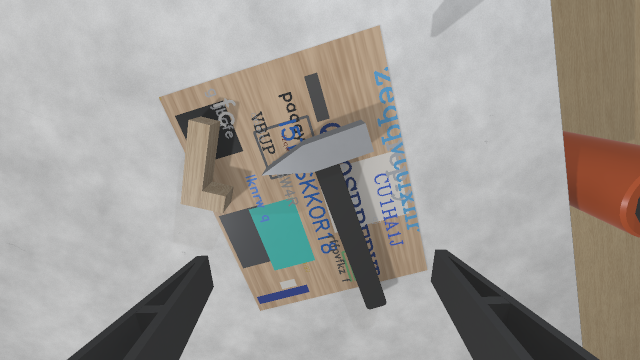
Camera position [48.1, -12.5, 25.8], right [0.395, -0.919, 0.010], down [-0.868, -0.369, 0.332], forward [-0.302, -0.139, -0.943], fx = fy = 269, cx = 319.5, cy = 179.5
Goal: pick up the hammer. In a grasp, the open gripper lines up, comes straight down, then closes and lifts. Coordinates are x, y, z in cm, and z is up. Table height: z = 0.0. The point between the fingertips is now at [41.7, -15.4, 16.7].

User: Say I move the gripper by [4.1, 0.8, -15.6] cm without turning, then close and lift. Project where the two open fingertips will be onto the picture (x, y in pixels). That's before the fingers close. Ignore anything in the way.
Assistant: [278, 120] and [378, 117]

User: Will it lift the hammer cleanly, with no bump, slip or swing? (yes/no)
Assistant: no
